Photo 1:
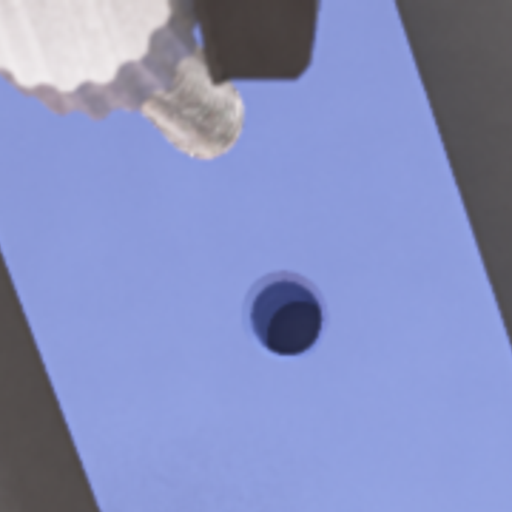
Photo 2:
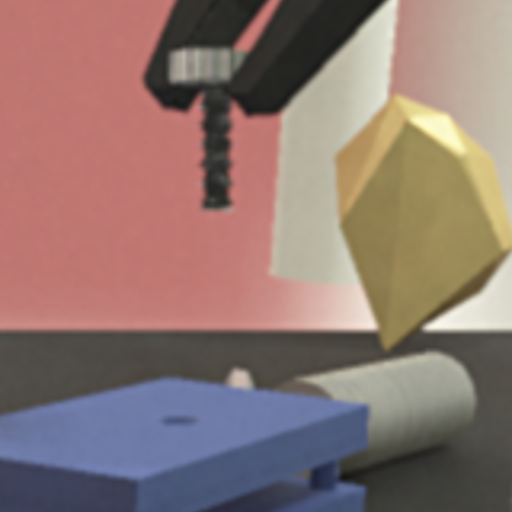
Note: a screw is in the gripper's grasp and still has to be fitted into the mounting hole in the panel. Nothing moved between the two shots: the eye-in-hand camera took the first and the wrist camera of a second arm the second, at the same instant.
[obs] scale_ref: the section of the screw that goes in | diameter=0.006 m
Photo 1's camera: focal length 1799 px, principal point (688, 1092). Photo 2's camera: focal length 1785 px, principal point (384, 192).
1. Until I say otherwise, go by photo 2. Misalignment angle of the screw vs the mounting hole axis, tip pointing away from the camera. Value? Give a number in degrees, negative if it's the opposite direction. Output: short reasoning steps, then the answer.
If it were straight, the screw would be seen about 87° from end-on
It's seen about 90° from end-on
Its top leans 90 - 87 = 3° away from the camera, so its tip points towards the camera
Answer: -3

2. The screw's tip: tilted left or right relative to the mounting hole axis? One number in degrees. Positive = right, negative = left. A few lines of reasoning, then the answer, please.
Tip at (216, 211)
20 mm back along its center line: (216, 87)
If it were straight, that would be at (224, 87)
The difference has a component of 7.7 px left
At about 6.25 px/mm, that's 7.7 / 6.25 = 1.2 mm
Its top leans asin(1.2 / 20) = 3° that way, so its tip points right
Answer: 3

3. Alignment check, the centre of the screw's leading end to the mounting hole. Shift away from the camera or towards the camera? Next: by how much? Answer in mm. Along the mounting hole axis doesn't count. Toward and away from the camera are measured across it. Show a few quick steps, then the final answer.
Photo 2: tip at (216, 211), mounting hole at (174, 419)
Photo 1: tip at (204, 116), mounting hole at (285, 316)
Let g be the gap along the axis, d the offset away from photo 2's camera, and s the offset to the right in photo 2
s ≈ 4.8 mm
In photo 2 it looks 33.4 mm out along the axis: 0.98 g + 0.17 d = 33.4
In photo 1 it looks 13.1 mm out along the axis: 0.29 g + 0.95 d + 0.13 s = 13.1
Solving: g = 33.6 mm, d = 2.9 mm
Answer: 2.9 mm towards

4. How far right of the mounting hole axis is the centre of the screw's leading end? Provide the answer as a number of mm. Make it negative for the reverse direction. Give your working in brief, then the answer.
Tip at (216, 211), mounting hole at (174, 419)
Gap along the axis ≈ 33.5 mm
Pushed straight in, it lands at (204, 418)
Its miss has a component of 30.1 px right
Scale that way ≈ 6.25 px/mm
Offset = 30.1 / 6.25 = 4.8 mm
Answer: 4.8
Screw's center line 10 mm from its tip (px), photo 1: (154, 61)
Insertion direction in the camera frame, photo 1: [-0.02, -0.17, 0.99]
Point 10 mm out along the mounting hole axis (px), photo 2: (178, 357)
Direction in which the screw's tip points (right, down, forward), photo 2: [0.00, 1.00, -0.01]
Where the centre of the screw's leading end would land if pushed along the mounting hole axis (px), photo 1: (296, 252)
